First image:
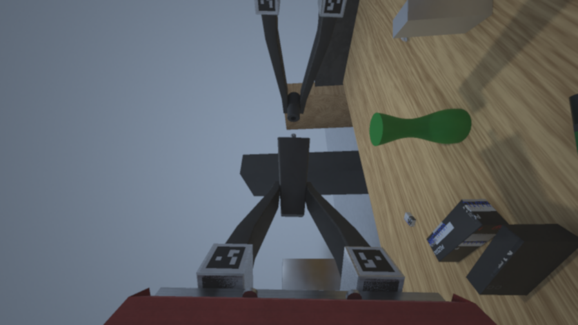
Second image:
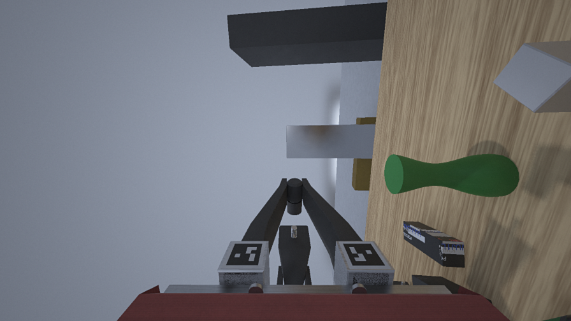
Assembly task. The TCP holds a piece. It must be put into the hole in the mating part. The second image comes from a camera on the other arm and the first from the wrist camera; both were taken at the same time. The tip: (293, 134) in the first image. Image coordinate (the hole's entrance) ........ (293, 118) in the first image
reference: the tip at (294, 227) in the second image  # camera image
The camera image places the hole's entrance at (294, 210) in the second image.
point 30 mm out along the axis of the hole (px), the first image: (293, 142)
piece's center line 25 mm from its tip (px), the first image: (293, 155)
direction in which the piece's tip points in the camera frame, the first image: [0.02, -0.93, 0.38]
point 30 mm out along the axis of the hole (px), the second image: (294, 233)
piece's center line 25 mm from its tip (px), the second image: (293, 245)
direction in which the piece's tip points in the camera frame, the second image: [-0.01, -0.92, -0.39]
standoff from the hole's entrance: 21 mm
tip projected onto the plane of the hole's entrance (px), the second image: (294, 210)
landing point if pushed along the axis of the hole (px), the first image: (293, 118)
